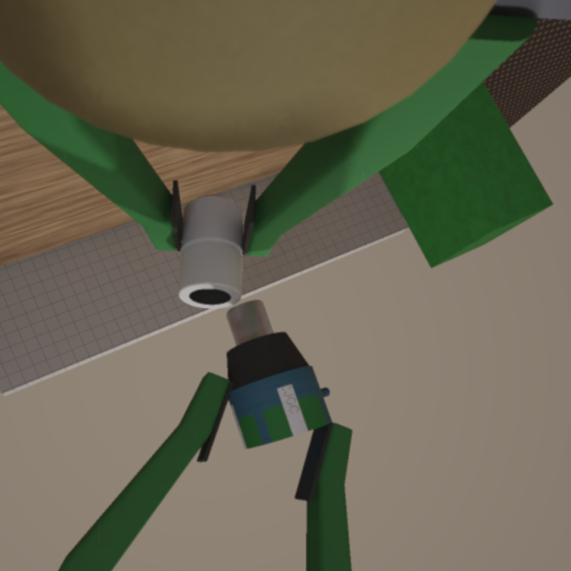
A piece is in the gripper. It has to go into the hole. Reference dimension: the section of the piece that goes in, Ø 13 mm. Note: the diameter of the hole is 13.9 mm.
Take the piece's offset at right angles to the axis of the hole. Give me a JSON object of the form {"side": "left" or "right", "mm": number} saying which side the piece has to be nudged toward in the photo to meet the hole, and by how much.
{"side": "left", "mm": 11.3}

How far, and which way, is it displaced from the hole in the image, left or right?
11.3 mm right

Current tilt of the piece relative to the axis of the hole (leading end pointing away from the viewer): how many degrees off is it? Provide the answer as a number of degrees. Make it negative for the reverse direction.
-5

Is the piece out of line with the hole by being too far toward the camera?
No

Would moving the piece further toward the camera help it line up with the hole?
Yes
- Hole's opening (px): (210, 297)
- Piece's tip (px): (244, 307)
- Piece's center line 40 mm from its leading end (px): (283, 423)
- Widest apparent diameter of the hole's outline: 43 px
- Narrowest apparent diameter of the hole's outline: 17 px
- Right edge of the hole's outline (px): (231, 297)
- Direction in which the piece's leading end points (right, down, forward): [-0.30, -0.94, 0.14]
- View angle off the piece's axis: 76 degrees
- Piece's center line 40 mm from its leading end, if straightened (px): (241, 429)
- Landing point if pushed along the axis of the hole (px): (244, 301)
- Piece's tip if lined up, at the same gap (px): (209, 303)
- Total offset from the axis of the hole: 11.6 mm
